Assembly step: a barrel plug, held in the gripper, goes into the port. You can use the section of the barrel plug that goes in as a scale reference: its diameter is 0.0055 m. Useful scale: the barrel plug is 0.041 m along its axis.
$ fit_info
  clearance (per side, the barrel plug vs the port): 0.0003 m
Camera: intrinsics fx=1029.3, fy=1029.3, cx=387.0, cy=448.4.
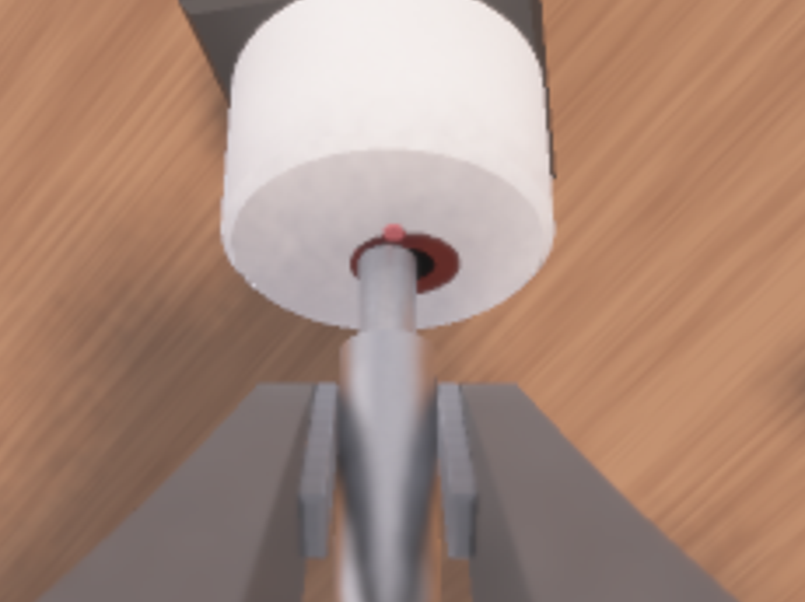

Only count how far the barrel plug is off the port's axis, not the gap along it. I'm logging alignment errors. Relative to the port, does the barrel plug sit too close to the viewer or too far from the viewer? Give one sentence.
It sits too close to the viewer.
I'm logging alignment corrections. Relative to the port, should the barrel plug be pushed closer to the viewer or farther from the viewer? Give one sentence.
It should be pushed farther from the viewer.
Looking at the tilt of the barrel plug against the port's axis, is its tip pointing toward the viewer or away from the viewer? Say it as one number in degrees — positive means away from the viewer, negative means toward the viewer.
0
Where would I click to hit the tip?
(387, 255)
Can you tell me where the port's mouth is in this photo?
(405, 264)
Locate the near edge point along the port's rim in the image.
(405, 247)
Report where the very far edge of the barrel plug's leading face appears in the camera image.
(387, 266)
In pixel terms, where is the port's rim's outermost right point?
(435, 264)
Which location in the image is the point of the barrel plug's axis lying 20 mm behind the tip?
(387, 442)
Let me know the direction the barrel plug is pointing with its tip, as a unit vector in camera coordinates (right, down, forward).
[0.00, -0.92, 0.40]
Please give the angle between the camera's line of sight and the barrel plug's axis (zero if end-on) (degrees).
56°
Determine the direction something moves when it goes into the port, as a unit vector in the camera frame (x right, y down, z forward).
[0.00, -0.92, 0.40]
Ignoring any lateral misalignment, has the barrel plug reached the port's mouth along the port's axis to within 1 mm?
yes
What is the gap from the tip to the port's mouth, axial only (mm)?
0 mm
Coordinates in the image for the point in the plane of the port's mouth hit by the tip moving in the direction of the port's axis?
(387, 253)
